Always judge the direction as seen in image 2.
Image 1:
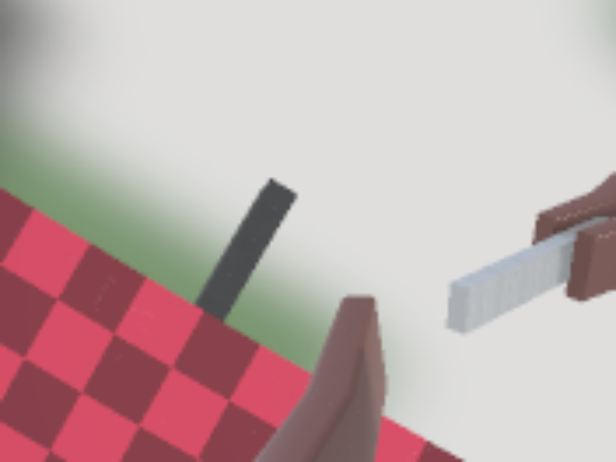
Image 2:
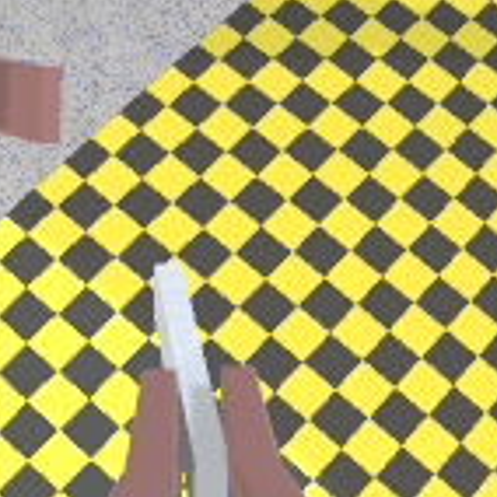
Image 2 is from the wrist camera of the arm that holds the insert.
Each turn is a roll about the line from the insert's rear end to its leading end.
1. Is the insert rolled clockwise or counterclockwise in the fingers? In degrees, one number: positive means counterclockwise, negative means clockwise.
-4.6
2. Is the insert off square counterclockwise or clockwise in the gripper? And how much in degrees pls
clockwise, 4.6°
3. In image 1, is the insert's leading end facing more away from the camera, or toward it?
toward
